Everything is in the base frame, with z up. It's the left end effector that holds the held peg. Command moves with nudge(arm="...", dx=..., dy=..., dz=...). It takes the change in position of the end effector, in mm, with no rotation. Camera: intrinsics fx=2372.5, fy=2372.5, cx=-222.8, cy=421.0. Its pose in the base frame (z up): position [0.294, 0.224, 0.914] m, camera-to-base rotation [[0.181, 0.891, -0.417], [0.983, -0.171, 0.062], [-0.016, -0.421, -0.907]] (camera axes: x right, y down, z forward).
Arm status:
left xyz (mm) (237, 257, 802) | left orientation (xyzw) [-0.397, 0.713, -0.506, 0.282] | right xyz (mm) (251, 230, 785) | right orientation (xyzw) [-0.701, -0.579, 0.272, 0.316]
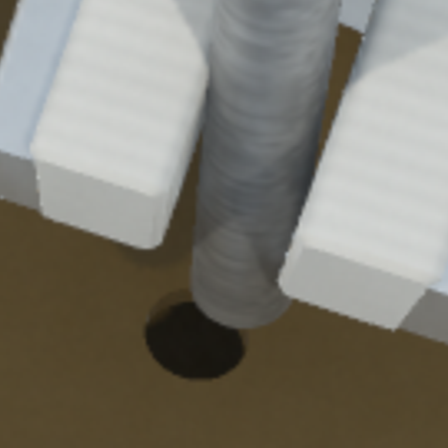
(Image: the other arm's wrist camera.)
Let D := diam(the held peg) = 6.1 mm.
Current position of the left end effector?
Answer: (237, 257, 802)
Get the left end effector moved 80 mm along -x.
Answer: nudge(arm="left", dx=-80, dy=0, dz=0)
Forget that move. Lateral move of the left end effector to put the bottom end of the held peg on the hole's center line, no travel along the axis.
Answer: nudge(arm="left", dx=-1, dy=-1, dz=0)
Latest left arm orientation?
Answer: [-0.397, 0.713, -0.506, 0.282]
